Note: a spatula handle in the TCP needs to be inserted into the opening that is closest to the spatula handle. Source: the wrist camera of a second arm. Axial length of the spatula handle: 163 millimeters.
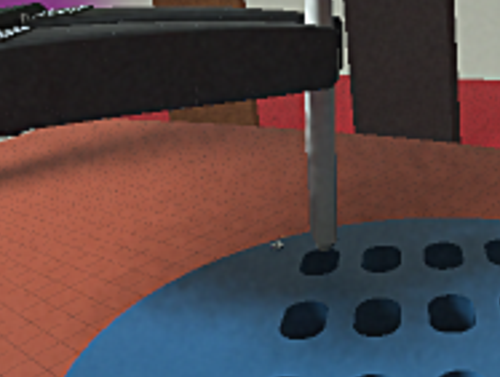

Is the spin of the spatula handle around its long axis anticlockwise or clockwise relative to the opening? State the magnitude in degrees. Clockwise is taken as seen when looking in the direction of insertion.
anticlockwise, 16°

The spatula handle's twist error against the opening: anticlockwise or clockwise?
The twist error is anticlockwise.

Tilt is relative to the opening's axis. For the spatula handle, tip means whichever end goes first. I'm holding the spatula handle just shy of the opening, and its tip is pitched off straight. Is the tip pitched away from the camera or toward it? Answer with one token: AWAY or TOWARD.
AWAY

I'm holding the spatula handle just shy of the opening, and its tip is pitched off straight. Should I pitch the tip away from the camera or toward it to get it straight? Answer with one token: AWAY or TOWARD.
TOWARD

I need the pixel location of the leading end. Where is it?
(323, 243)

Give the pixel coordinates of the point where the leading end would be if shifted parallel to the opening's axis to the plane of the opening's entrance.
(325, 261)

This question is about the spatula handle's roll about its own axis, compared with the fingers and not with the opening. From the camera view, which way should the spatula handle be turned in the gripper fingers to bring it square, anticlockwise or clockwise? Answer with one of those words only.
clockwise

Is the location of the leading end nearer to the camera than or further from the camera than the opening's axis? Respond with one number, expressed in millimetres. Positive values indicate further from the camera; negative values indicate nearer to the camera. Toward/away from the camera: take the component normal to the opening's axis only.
0

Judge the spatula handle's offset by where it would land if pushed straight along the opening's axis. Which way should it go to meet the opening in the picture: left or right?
Left

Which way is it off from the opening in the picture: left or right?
Right

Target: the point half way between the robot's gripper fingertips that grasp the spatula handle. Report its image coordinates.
(341, 50)

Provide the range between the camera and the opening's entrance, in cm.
20.6 cm

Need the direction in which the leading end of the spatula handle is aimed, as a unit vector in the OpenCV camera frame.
[-0.01, 0.87, 0.50]

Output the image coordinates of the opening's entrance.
(320, 261)

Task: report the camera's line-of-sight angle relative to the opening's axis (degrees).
66°

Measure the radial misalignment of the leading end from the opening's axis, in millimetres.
2 mm
